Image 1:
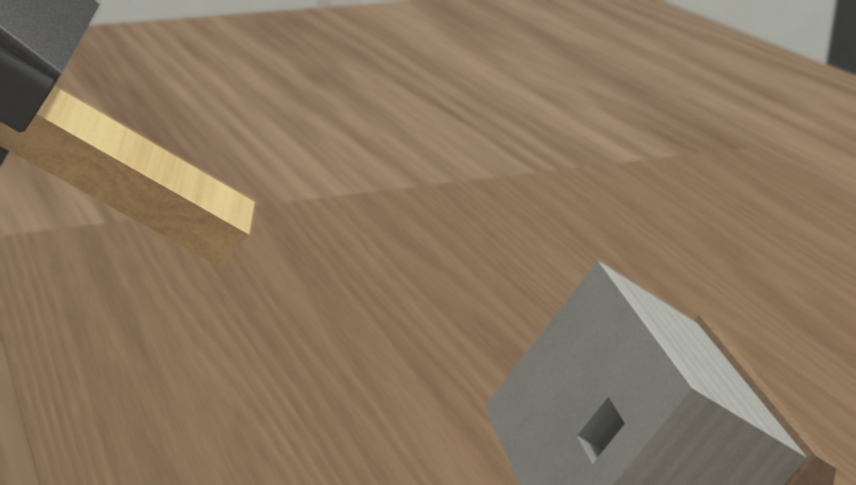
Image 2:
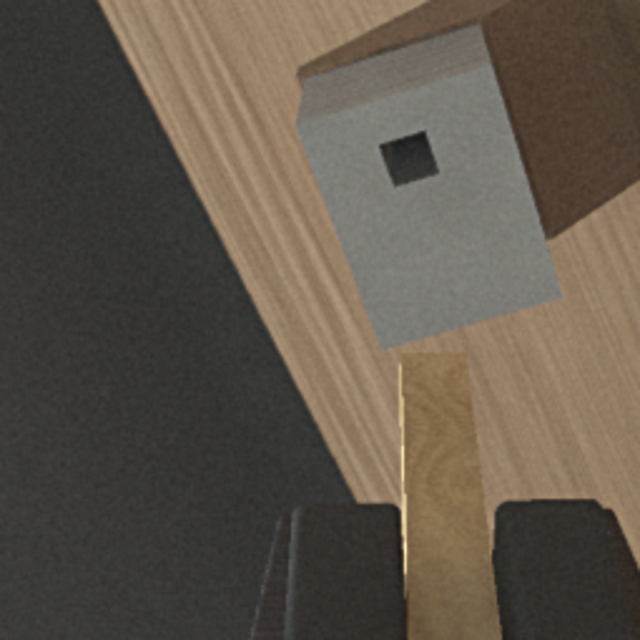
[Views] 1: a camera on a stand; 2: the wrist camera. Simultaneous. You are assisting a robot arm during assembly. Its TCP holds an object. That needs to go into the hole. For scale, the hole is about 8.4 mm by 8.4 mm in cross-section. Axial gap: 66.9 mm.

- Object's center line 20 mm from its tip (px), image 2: (441, 498)
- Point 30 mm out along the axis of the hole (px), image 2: (413, 238)
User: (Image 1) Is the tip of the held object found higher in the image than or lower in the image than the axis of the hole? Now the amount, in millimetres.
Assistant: 1.3 mm lower
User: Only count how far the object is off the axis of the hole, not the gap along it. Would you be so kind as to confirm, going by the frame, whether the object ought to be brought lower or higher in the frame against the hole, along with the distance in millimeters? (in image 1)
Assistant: Higher, 1.3 mm
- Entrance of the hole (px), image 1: (600, 429)
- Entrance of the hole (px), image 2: (409, 159)
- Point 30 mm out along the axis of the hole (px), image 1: (451, 345)
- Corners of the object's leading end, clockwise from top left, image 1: (254, 201), (249, 234), (220, 267), (226, 234)
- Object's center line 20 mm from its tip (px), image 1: (111, 162)
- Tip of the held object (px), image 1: (237, 234)
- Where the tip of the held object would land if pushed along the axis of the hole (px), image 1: (595, 436)
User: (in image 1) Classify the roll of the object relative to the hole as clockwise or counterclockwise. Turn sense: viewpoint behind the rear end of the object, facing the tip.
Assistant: Clockwise
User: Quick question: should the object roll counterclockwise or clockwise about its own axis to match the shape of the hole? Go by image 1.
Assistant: Counterclockwise
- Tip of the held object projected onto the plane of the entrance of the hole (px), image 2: (416, 156)
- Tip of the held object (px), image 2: (433, 381)
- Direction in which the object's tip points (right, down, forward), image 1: [0.79, 0.48, 0.38]
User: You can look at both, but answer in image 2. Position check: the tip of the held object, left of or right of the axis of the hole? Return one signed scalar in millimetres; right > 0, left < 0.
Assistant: 1.3
